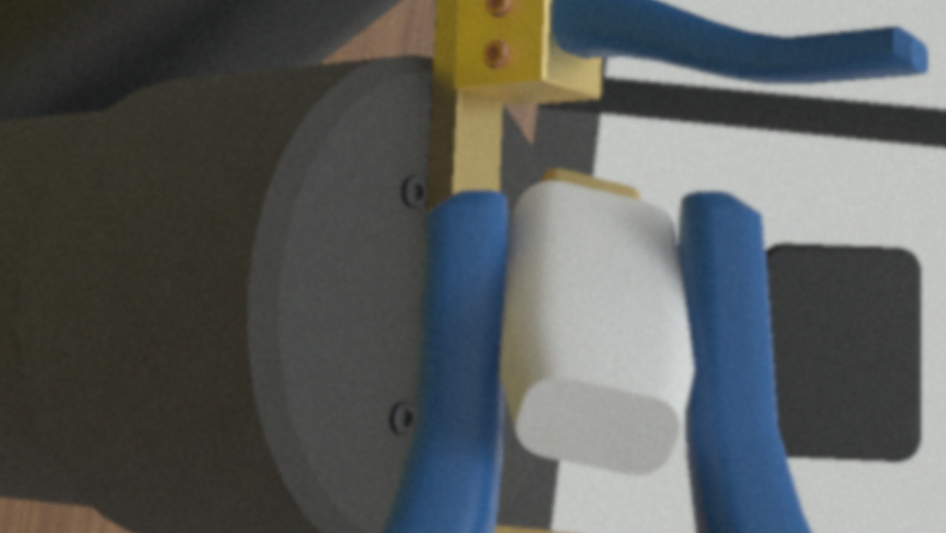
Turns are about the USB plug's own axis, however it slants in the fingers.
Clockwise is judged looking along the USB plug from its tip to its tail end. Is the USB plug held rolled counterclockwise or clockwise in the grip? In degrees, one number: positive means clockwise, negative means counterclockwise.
-15
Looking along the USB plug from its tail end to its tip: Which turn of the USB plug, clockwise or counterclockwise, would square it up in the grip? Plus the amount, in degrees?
counterclockwise, 15 degrees
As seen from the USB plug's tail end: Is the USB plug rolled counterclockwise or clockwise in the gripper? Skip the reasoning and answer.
clockwise
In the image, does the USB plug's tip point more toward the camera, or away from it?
away
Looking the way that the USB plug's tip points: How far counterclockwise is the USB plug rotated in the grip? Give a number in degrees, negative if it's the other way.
-15
